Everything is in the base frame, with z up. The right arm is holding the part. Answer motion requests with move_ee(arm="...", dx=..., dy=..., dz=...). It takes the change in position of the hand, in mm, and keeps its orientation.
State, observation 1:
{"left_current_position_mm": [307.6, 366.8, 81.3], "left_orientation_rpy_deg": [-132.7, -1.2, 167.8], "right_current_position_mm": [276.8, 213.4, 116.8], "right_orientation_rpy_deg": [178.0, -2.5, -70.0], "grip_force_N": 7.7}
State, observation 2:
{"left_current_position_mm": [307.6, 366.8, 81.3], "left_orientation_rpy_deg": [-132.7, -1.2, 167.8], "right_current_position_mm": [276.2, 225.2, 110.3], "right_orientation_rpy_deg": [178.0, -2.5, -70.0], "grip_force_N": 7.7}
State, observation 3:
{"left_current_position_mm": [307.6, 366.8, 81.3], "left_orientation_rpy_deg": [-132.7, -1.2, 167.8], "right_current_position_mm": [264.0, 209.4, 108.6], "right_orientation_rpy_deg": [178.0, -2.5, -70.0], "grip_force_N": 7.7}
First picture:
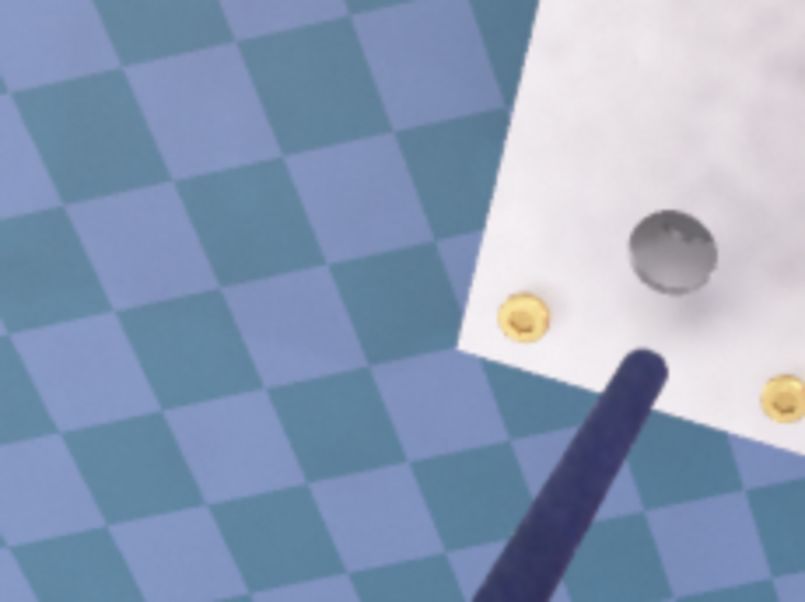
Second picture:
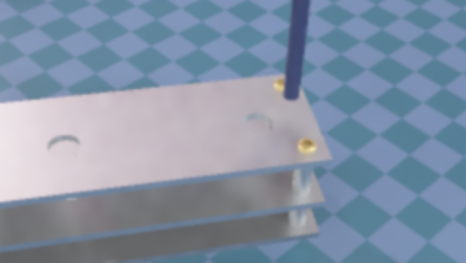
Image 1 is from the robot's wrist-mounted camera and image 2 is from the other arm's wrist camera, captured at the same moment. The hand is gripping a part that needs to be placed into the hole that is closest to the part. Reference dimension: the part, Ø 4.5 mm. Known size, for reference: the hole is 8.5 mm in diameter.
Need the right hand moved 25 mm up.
move_ee(arm="right", dx=0.0, dy=0.0, dz=25.0)

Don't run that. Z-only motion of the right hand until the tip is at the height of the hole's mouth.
move_ee(arm="right", dx=0.0, dy=0.0, dz=-8.0)

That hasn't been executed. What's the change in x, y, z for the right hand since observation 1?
[-12.8, -4.0, -8.2]
